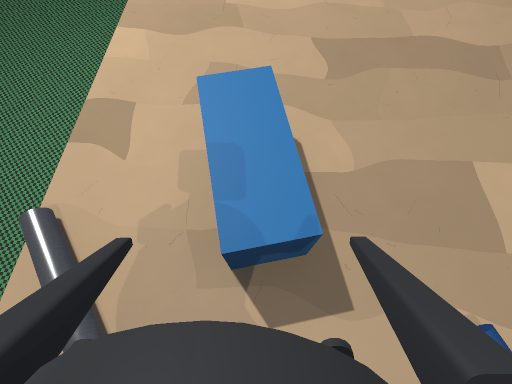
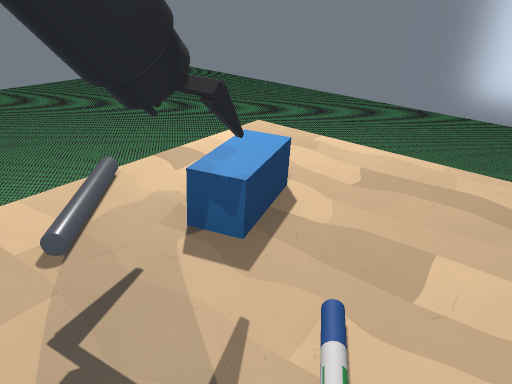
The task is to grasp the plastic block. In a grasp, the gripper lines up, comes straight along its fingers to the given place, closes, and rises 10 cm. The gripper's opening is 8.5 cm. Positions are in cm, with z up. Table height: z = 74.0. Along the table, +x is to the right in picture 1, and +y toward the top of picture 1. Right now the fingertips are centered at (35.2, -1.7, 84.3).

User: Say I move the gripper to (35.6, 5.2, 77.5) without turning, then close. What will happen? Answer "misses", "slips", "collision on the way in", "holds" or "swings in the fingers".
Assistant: holds
